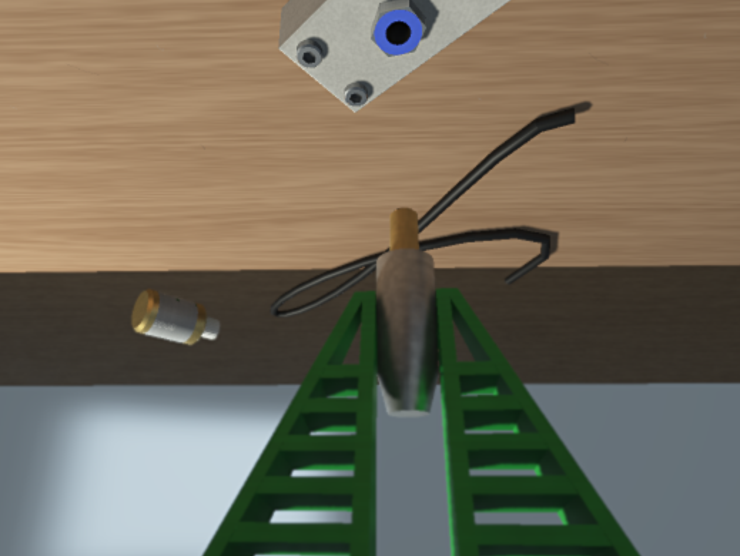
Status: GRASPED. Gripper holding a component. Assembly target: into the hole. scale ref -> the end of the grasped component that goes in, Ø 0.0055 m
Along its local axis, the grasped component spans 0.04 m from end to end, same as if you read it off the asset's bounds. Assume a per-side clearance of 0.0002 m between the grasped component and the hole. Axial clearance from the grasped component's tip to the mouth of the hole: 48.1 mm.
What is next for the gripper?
It's lined up and straight, so push it straight in.
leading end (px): [403, 212]
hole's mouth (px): [398, 33]
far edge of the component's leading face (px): [403, 218]
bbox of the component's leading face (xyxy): [393, 207, 413, 218]
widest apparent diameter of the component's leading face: 19 px
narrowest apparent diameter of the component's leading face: 11 px
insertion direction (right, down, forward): [0.00, -0.95, 0.32]
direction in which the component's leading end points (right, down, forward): [0.01, -0.95, 0.32]
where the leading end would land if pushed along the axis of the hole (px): [398, 33]
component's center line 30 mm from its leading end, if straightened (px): [408, 359]
